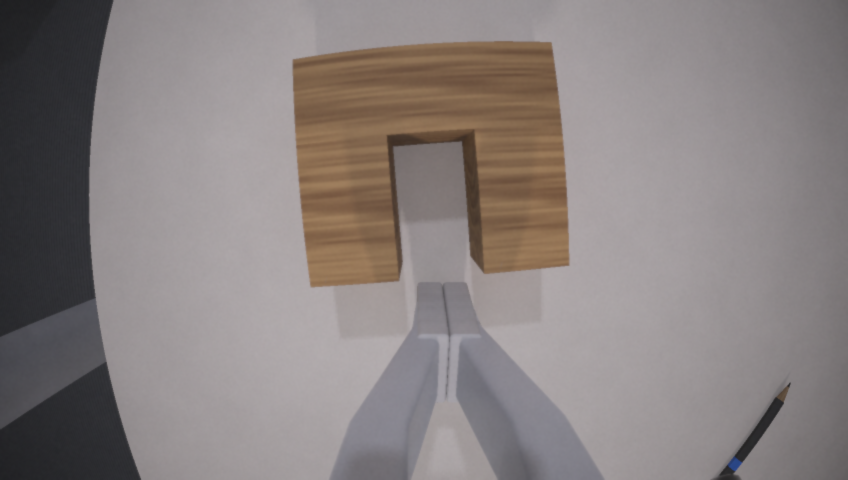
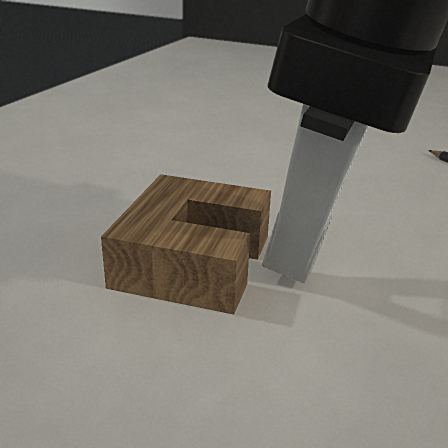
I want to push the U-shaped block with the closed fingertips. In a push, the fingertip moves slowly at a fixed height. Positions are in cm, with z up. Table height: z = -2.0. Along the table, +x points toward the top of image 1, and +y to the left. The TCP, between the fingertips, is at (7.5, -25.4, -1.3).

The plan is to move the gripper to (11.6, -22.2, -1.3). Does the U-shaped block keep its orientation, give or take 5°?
No
